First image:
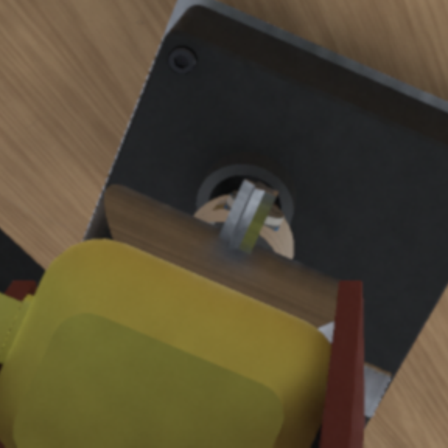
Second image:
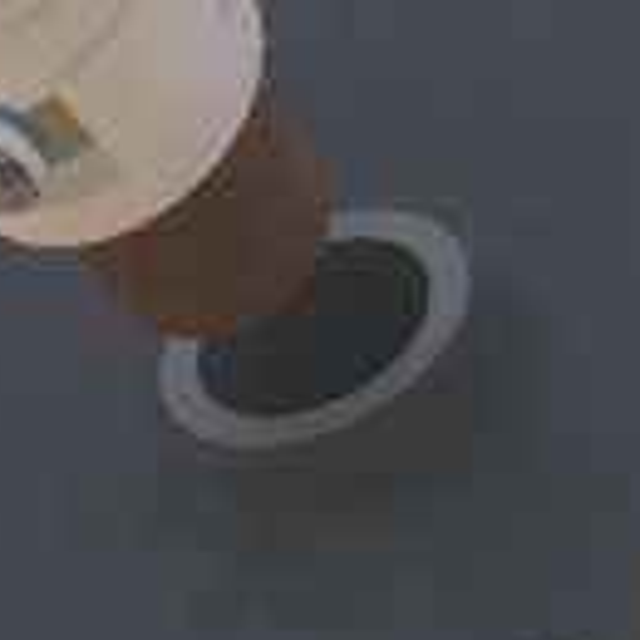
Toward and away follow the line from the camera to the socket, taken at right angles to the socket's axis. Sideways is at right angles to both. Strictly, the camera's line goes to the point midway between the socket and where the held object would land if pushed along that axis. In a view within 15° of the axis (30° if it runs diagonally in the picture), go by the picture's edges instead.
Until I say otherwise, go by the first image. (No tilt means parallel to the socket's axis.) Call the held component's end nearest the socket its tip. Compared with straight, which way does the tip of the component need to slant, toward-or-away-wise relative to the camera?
Toward the camera
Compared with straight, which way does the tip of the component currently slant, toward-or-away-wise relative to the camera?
Away from the camera
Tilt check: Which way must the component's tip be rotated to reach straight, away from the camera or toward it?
The tip must be rotated 17° toward the camera.
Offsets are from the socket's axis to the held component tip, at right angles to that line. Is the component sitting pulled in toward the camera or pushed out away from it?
Pulled in toward the camera, 0.9 mm.
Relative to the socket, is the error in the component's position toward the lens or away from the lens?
Toward the lens
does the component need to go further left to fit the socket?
yes
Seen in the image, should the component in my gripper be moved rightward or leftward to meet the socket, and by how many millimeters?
Leftward, 2.2 mm
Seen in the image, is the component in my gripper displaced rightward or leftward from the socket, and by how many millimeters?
Rightward, 2.2 mm
